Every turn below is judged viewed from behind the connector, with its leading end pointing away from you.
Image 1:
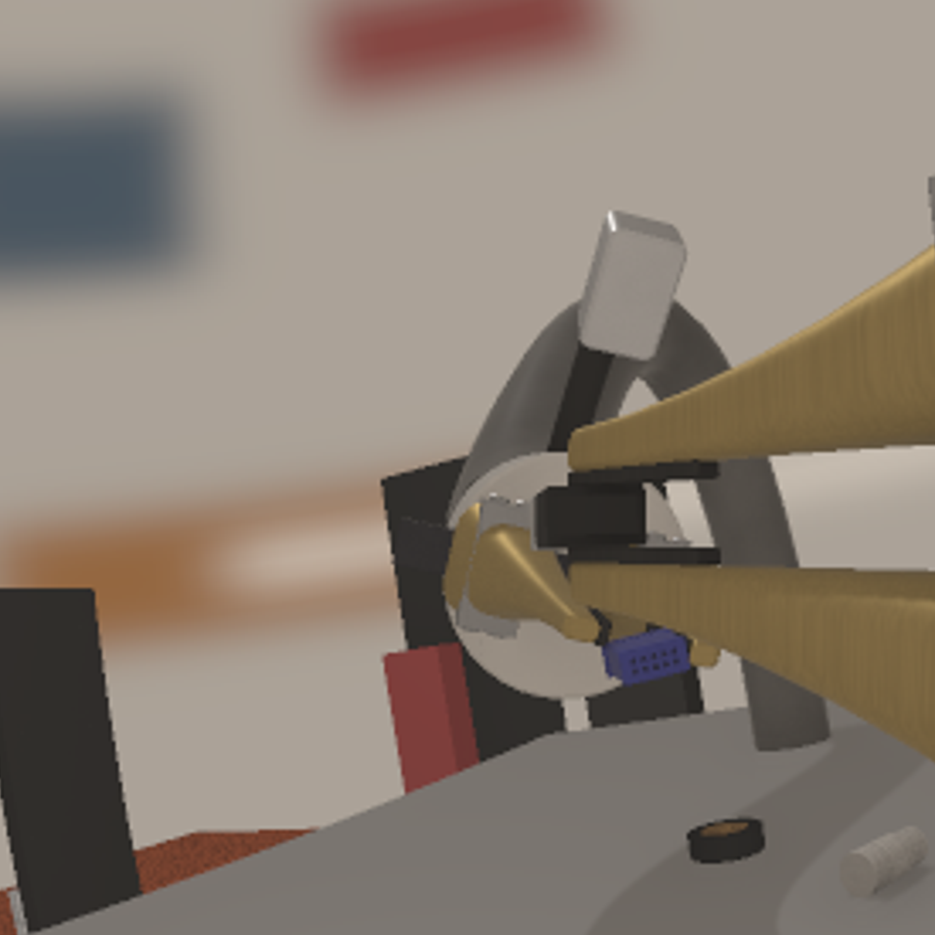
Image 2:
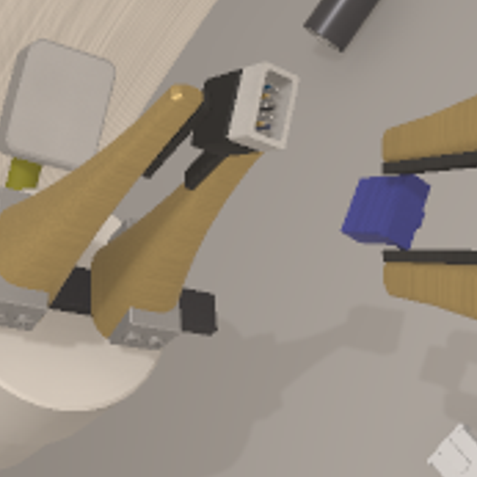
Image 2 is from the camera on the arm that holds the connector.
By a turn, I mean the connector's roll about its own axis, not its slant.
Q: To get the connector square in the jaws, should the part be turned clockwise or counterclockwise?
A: counterclockwise
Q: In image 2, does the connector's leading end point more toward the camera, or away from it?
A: away
